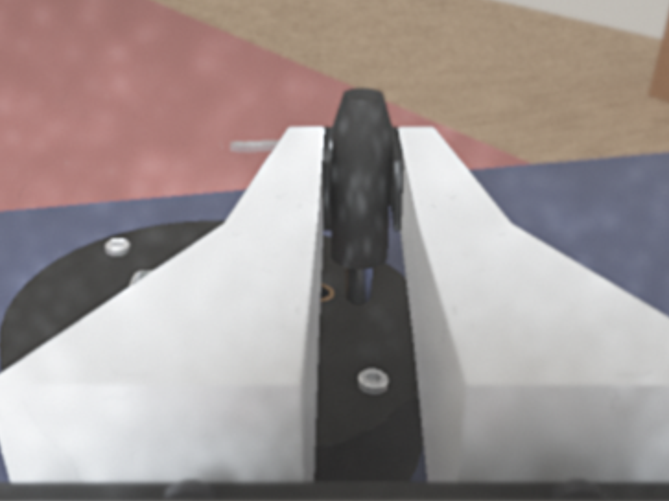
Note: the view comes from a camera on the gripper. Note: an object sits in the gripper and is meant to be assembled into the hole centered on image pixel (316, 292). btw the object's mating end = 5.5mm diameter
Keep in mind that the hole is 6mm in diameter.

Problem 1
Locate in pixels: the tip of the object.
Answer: (358, 299)

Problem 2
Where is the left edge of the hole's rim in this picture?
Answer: (303, 290)

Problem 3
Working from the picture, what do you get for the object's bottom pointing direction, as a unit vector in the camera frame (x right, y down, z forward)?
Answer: [-0.01, 0.91, 0.41]

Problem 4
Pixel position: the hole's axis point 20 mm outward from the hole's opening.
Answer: (324, 211)

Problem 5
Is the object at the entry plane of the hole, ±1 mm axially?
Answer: No

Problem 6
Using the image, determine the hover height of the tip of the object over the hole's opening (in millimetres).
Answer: 4.0 mm

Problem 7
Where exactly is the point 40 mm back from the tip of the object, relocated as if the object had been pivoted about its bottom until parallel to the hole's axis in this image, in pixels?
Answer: (379, 119)

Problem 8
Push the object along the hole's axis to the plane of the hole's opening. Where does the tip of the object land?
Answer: (356, 315)

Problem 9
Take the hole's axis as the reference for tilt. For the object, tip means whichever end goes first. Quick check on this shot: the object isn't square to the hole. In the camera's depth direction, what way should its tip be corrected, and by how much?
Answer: Toward the camera, 3.1°

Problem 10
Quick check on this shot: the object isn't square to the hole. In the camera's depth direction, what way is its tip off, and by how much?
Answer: Away from the camera, 3.1°

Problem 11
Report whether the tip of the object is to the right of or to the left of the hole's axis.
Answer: Right

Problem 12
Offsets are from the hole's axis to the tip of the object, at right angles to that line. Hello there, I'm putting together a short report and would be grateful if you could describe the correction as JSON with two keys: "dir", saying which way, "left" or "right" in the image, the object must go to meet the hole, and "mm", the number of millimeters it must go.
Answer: {"dir": "left", "mm": 9.1}

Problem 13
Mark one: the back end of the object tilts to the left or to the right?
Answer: left

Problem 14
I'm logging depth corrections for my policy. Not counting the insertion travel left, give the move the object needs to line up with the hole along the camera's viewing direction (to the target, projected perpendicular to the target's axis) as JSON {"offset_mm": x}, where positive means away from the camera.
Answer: {"offset_mm": 8.2}

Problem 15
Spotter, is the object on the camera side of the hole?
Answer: Yes
